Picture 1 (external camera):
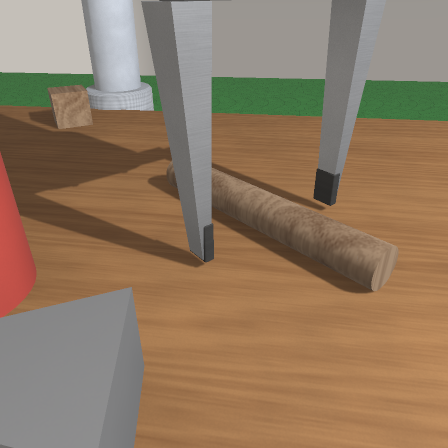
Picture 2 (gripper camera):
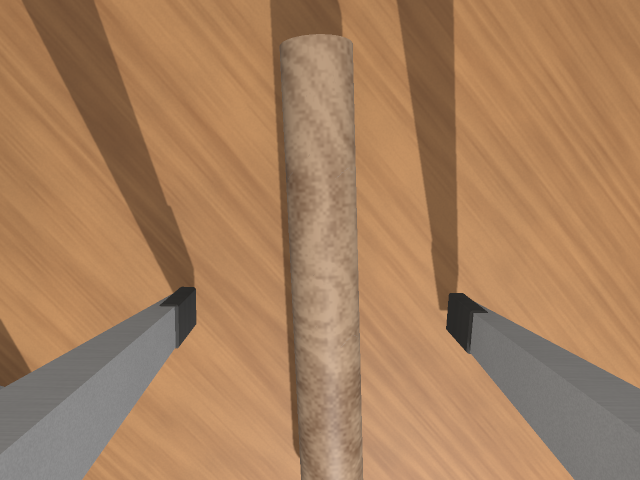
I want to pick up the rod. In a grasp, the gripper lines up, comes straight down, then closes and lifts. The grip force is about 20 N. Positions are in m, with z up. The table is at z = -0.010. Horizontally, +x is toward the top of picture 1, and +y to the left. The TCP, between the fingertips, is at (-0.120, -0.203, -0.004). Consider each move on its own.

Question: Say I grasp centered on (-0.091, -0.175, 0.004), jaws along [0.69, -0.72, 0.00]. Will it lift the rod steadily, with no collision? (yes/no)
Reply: yes

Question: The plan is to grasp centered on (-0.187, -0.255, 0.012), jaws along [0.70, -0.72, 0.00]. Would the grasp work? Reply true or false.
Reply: false

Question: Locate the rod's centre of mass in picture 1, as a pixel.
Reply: (260, 209)

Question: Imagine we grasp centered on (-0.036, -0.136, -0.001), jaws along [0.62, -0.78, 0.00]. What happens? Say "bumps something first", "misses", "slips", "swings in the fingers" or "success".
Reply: misses

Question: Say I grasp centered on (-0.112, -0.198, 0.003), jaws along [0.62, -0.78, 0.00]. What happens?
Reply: It's held firmly, and lifts cleanly.

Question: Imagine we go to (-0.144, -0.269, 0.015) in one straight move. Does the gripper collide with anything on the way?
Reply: No.
